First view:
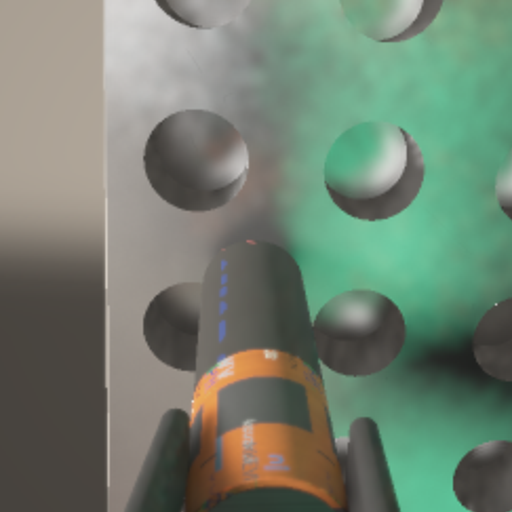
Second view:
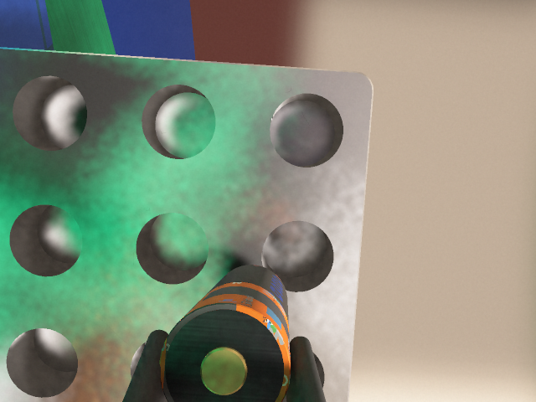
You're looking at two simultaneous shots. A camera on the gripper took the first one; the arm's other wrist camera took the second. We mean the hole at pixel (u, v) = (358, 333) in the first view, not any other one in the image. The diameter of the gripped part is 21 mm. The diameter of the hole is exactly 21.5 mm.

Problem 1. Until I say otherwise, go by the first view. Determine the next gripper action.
Swing the gripped part's back end 7° nearer to the camera, pivoting on its tip. Shift the gripped part 21.1 mm to the right and 17.5 mm further from the camera. Then push it straight in.
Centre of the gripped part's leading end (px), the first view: (253, 285)
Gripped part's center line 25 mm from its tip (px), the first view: (256, 349)
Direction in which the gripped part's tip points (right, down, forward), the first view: [-0.11, -0.39, 0.91]
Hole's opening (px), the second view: (172, 248)
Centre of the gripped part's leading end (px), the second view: (251, 301)
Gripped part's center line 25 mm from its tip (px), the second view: (244, 317)
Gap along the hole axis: 5.8 mm
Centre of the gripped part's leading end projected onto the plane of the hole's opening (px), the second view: (251, 295)
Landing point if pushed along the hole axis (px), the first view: (253, 276)
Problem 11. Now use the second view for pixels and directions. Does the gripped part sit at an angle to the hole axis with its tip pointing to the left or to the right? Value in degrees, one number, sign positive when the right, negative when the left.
+2
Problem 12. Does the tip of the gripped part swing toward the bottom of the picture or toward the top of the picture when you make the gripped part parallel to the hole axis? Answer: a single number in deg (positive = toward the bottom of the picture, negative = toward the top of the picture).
-7
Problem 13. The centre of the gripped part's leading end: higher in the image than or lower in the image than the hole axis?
Lower
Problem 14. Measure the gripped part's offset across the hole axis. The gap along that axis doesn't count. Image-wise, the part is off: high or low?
Low
